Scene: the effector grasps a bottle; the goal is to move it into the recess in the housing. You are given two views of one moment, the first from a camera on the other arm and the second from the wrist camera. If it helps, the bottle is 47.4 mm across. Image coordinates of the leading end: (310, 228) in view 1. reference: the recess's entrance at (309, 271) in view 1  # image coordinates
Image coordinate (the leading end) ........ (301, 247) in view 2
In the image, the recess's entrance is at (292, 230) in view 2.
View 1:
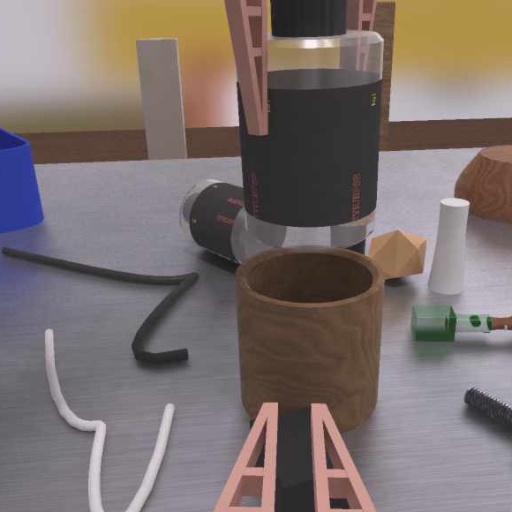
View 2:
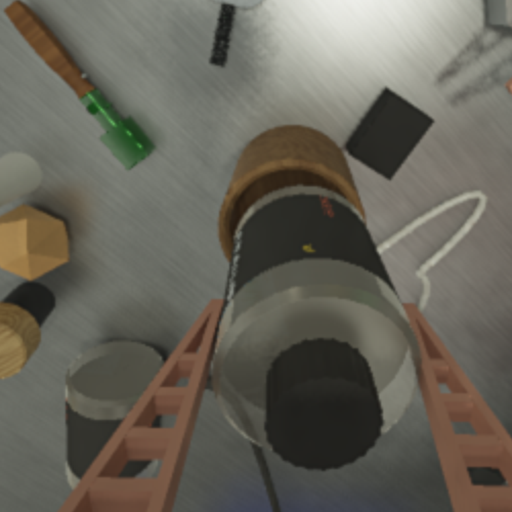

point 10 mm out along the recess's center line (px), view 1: (309, 247)
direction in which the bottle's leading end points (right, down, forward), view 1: [0.03, 0.90, 0.44]
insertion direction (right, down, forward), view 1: [0.01, 0.92, 0.40]
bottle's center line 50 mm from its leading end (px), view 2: (313, 336)
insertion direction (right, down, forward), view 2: [-0.03, -0.34, 0.94]
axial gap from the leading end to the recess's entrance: 19.6 mm
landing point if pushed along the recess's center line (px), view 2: (301, 224)
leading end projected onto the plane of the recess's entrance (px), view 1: (310, 276)

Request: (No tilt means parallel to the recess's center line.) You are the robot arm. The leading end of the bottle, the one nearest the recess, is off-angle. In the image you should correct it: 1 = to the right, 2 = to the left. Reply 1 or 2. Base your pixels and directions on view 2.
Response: 1

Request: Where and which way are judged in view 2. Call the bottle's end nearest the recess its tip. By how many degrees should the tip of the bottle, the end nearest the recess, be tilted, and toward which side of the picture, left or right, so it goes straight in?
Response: 2° to the right

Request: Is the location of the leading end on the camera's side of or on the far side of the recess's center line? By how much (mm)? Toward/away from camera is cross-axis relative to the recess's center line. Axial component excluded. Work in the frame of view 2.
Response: camera's side, 2.7 mm

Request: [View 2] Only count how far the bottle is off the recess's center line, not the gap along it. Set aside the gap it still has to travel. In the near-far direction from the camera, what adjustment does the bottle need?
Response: Move it farther from the camera.
